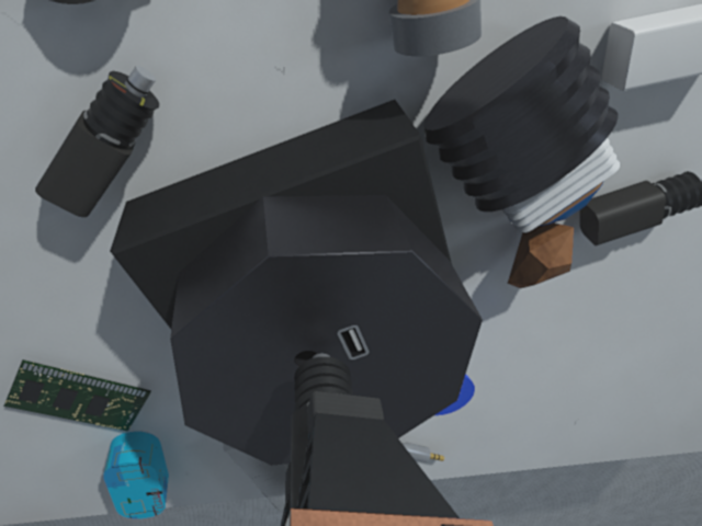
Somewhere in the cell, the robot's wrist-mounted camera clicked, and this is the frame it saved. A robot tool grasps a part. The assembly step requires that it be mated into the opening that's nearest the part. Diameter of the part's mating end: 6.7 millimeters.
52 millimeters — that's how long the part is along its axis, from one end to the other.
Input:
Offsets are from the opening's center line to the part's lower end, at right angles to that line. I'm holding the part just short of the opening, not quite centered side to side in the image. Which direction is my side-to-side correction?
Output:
Leftward.

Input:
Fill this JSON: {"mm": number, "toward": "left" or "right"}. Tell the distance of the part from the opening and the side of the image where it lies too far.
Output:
{"mm": 4.2, "toward": "right"}

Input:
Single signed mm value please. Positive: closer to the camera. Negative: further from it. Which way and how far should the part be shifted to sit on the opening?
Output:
-2.2

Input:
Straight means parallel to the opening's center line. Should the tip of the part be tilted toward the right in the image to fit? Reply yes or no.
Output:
no
